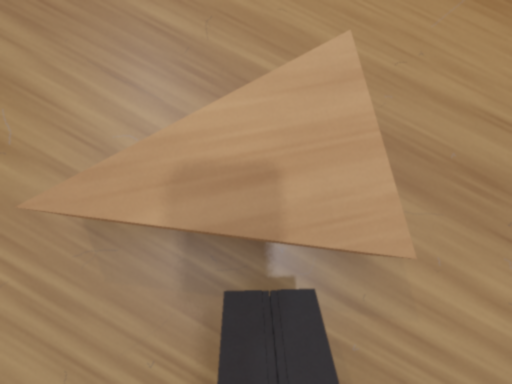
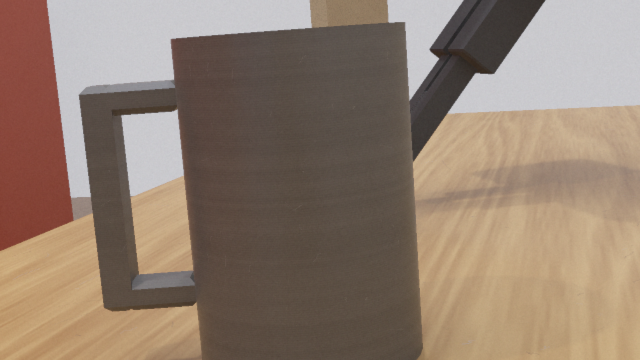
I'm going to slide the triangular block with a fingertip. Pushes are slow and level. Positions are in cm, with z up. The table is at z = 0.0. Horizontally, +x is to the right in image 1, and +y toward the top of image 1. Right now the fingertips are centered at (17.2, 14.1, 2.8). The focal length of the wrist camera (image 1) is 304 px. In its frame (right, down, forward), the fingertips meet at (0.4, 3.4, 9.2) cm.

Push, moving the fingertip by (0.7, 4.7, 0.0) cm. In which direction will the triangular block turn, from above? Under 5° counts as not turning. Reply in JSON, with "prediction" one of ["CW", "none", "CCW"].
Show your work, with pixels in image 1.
The push goes from (269, 303) to (288, 155).
In image 1, it goes mostly up.
The center of mass is at (262, 172). Projected to the push's height, it's at (263, 165).
The push's line passes right of the center of mass.
Pushing up, right of the center of mass, turns it counterclockwise.
Answer: {"prediction": "CCW"}
